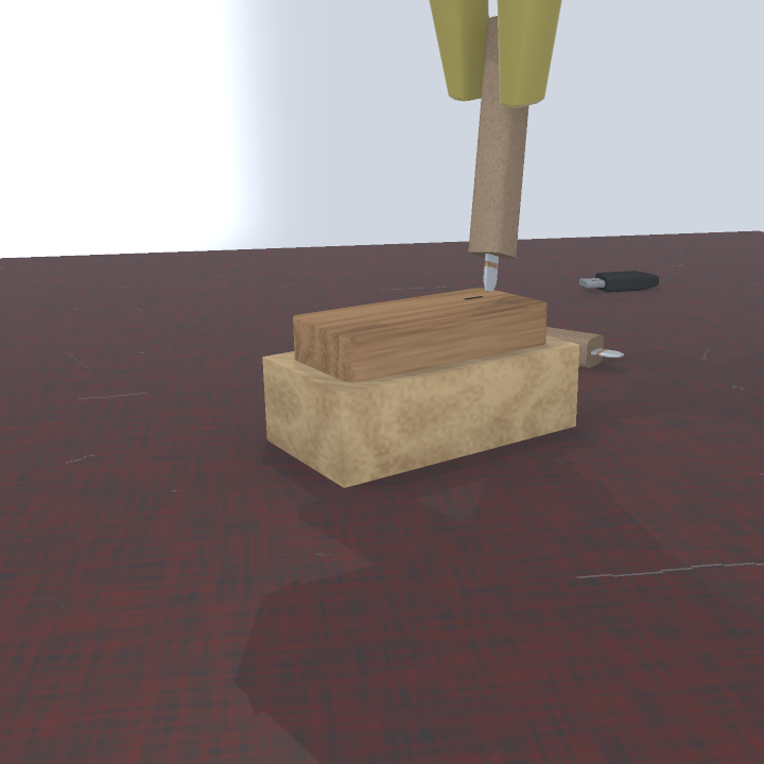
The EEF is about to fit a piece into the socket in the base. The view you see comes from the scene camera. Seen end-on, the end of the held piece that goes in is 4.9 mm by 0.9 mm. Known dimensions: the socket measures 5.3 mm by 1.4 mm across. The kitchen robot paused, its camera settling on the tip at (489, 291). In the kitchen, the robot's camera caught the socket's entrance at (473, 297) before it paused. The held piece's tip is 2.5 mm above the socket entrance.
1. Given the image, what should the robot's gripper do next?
Tilt the piece's upper end 4 degrees to the left and 16 degrees toward the viewer, pivoting on its tip. Roll it 20 degrees clockwise, as seen from its upper end. Move the piece 3.3 mm to the left and 5.0 mm away from the viewer. Then guide it straight in.
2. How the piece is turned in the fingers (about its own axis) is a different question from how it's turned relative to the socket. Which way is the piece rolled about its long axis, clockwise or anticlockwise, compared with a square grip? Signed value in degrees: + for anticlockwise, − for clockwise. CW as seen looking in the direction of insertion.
15
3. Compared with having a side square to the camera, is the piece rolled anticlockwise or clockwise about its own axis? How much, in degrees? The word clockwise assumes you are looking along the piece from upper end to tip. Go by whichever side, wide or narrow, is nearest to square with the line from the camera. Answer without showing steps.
clockwise, 30 degrees
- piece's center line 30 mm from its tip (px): (501, 150)
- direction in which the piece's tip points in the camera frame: [-0.08, 1.00, 0.03]
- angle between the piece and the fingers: 26 degrees
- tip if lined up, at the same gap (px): (473, 286)
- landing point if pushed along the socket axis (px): (488, 302)
